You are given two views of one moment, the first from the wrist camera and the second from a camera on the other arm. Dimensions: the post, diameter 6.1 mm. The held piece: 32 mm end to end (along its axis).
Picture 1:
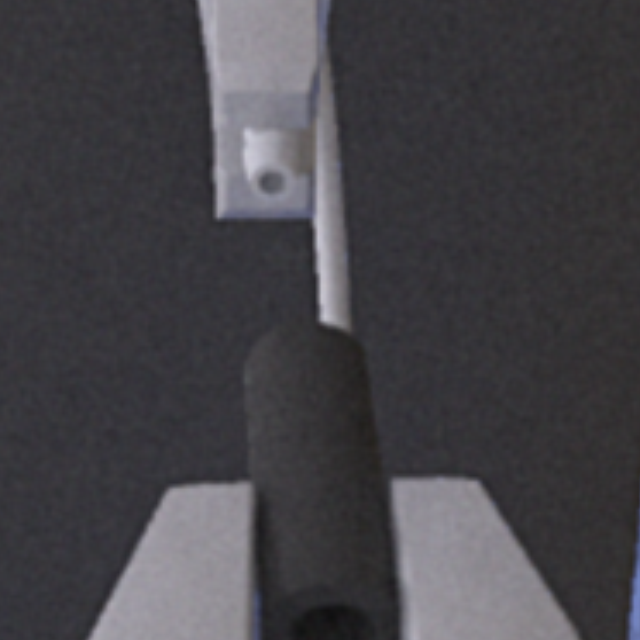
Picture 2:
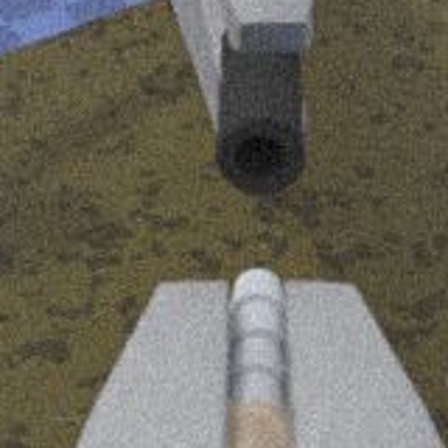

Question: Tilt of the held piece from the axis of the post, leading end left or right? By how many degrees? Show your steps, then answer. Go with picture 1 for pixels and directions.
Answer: Leading end at [305, 367]
30 mm back along its center line: [331, 617]
If it were straight, that would be at [314, 619]
The difference has a component of 16.5 px right
At about 13.04 px/mm, that's 16.5 / 13.04 = 1.3 mm
Its back end leans asin(1.3 / 30) = 2° that way, so its leading end points left
Final answer: Left, 2°
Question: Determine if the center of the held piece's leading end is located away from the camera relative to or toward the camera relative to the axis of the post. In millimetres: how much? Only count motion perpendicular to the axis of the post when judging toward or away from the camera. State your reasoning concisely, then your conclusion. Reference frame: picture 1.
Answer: Picture 1: leading end at [305, 367], post at [272, 182]
Picture 2: leading end at [260, 157], post at [258, 287]
Let g be the gap along the axis, d the offset away from picture 1's camera, and s the offset to the right in picture 1
s ≈ 2.8 mm
In picture 1 it looks 16.5 mm out along the axis: 0.56 g + 0.83 d - 0.01 s = 16.5
In picture 2 it looks 0.1 mm across the axis (right is positive): 1.0 d - 0.03 s = 0.1
Solving: g = 29.2 mm, d = 0.2 mm
Final answer: Away, 0.2 mm
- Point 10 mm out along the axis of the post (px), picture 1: [273, 239]
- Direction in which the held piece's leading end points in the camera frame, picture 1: [-0.04, -0.59, 0.80]
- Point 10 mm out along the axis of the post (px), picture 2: [258, 231]
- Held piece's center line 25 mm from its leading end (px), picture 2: [260, 65]
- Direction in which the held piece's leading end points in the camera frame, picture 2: [-0.05, 0.47, -0.88]
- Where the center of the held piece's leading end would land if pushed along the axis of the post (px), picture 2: [258, 308]
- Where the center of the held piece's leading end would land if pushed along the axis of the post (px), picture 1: [299, 183]
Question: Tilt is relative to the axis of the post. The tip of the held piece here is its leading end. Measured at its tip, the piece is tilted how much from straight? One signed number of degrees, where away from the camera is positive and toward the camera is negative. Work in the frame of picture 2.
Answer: -2°
